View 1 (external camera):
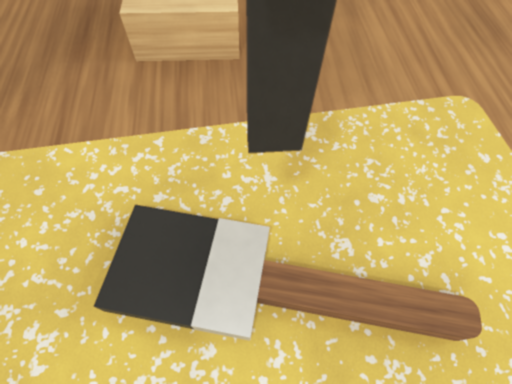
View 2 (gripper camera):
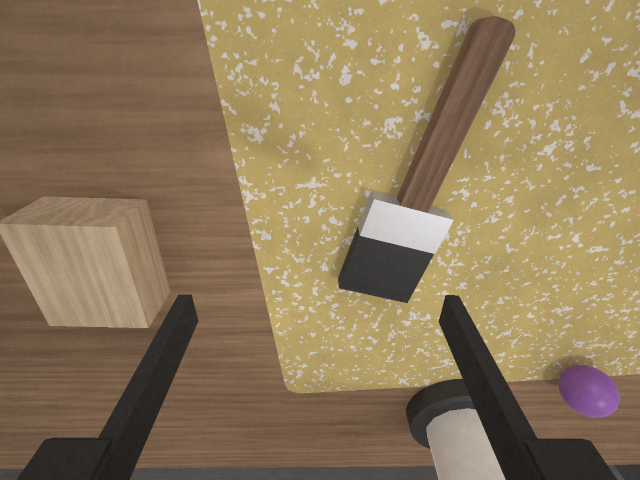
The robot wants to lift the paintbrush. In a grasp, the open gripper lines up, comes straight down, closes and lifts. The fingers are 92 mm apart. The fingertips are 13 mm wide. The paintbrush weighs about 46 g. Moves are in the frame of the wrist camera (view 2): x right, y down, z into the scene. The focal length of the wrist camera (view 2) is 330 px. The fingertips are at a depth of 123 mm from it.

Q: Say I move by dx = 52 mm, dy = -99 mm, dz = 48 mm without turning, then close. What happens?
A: It's held firmly, and lifts cleanly.
